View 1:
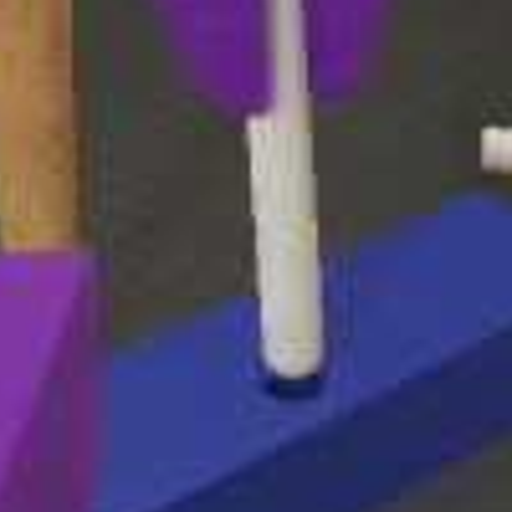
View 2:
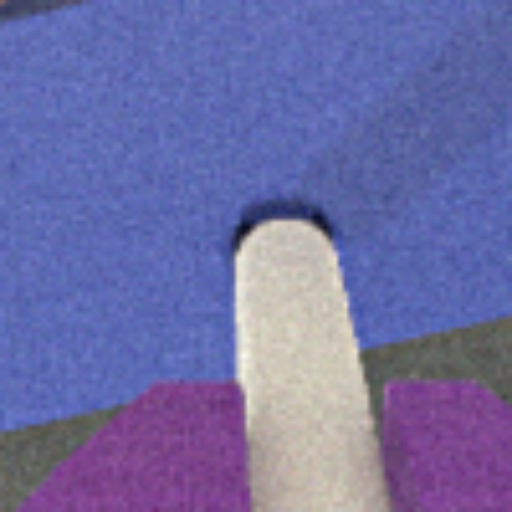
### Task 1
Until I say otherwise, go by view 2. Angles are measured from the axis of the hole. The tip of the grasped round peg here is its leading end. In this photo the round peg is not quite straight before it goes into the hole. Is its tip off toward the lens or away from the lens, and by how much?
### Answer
Away from the lens, 3.0°

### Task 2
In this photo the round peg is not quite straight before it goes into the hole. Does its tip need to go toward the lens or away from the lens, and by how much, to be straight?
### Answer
Toward the lens, 3.0°

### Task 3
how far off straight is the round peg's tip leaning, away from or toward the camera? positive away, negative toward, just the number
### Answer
+3.0°
